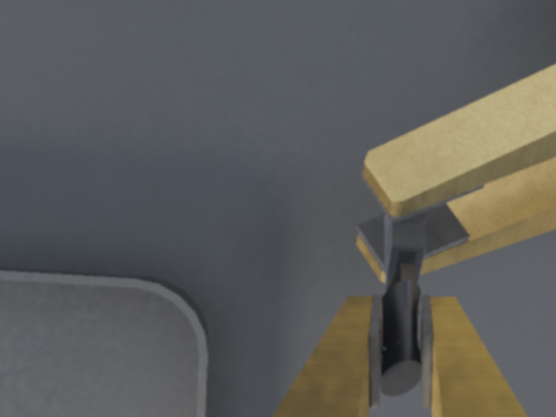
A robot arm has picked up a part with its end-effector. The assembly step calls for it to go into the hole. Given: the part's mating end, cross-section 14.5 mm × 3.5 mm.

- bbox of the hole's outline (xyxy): [393, 250, 417, 287]
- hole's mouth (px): x=404, y=269
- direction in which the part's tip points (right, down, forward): [-0.01, -0.88, 0.48]
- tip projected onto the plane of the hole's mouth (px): x=398, y=265

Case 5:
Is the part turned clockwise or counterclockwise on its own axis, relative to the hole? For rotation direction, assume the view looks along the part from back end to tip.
clockwise

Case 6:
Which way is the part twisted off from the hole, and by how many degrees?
Clockwise, 10°
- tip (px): x=399, y=279
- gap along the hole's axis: 0.004 m

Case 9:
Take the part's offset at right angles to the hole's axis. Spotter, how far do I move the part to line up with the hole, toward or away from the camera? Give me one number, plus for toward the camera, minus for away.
-2 mm

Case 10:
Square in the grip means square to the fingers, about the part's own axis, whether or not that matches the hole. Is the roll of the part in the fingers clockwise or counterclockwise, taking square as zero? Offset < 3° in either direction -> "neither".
clockwise

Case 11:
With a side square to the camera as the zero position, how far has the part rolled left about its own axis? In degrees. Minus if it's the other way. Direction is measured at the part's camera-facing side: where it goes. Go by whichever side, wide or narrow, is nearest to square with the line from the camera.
-17
